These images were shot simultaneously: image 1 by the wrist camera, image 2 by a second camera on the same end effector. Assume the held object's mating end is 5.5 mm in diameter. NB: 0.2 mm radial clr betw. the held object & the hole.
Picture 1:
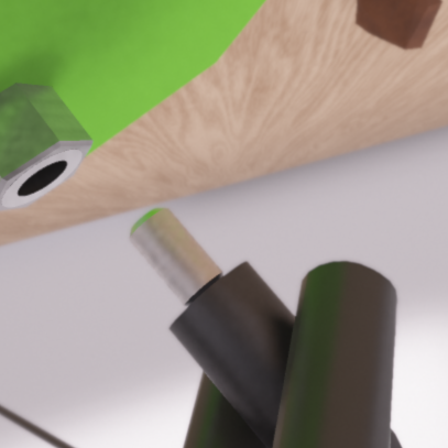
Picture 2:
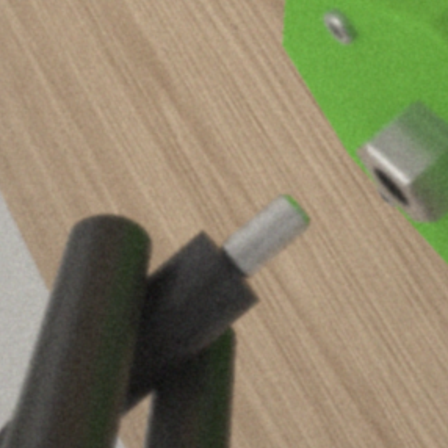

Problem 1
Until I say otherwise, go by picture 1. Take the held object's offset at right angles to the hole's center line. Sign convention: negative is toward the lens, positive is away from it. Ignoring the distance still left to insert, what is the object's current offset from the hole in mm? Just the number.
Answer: 4.9
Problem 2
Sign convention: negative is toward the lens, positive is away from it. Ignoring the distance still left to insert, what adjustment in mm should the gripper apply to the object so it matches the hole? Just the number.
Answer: -4.9
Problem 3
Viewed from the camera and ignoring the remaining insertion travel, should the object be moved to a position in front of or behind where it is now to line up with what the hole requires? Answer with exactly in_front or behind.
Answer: in_front
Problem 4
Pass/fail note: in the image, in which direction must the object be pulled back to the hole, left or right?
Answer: Left
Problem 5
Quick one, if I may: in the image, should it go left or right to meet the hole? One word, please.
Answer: left
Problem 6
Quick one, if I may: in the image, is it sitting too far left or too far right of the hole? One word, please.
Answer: right
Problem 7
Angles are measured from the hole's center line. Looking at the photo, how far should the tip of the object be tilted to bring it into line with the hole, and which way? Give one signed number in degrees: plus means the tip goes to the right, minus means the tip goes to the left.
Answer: 3°
